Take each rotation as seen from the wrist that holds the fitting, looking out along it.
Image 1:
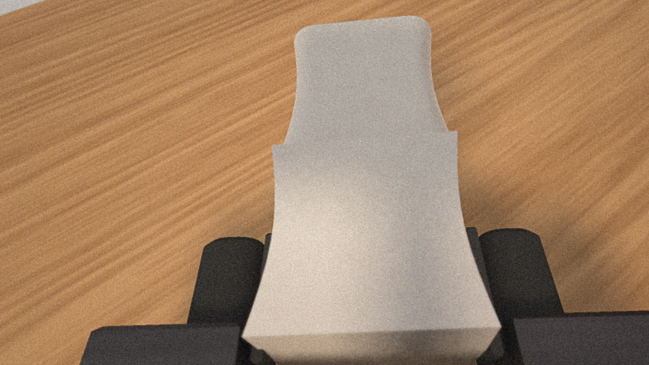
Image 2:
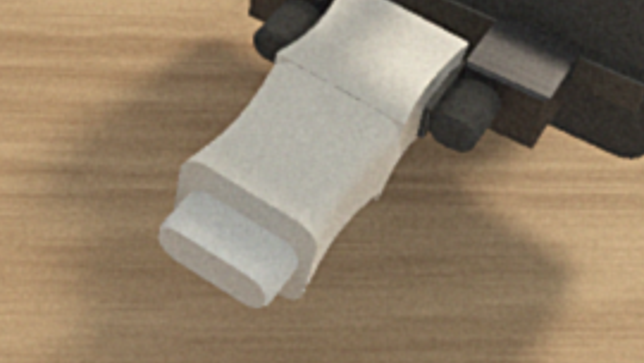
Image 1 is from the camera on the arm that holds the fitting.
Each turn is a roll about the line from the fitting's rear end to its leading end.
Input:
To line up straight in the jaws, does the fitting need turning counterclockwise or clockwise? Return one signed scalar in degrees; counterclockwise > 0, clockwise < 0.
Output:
-4
